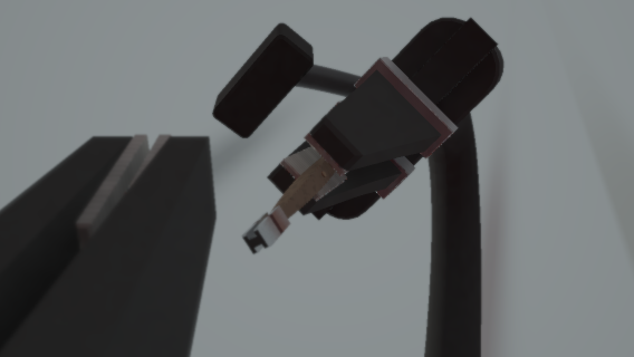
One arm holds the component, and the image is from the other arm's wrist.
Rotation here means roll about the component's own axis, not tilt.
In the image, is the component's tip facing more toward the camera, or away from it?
toward
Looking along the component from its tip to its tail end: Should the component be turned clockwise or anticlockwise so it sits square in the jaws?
anticlockwise
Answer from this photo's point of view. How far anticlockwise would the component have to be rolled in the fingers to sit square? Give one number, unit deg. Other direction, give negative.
16
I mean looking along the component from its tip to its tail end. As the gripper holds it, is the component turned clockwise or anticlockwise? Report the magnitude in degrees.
clockwise, 16 deg
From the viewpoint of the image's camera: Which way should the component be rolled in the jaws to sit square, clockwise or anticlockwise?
anticlockwise
